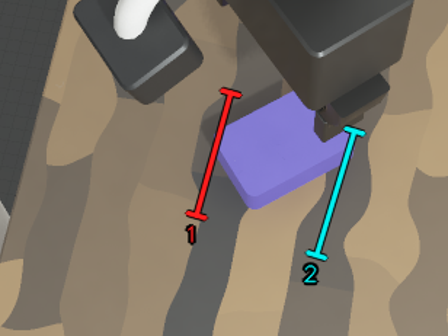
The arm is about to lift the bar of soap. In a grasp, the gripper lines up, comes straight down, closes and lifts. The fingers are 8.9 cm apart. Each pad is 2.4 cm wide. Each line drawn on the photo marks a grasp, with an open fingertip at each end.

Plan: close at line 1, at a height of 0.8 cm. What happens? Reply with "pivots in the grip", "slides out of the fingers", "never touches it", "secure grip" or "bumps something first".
slides out of the fingers
